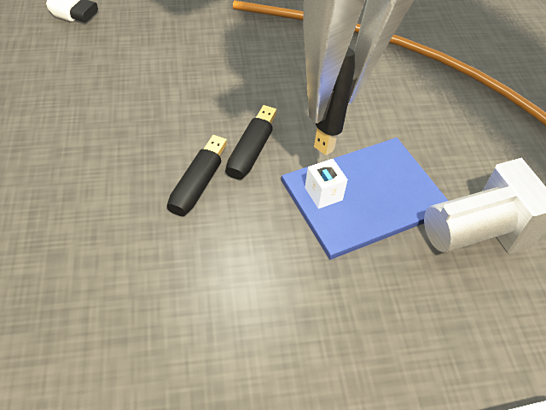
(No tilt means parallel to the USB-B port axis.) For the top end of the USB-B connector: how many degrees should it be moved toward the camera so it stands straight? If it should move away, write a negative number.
+10°
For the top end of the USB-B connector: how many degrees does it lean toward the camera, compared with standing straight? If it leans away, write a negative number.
-10°
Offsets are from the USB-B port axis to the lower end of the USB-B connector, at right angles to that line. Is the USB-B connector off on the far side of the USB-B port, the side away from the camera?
Yes
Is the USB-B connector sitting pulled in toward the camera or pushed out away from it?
Pushed out away from the camera, 4.0 mm.
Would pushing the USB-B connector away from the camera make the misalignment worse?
Yes
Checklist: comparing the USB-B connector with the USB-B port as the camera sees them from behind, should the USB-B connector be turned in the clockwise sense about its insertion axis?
Yes
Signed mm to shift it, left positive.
-3.4 mm
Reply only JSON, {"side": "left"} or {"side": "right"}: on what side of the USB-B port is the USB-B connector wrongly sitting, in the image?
{"side": "left"}
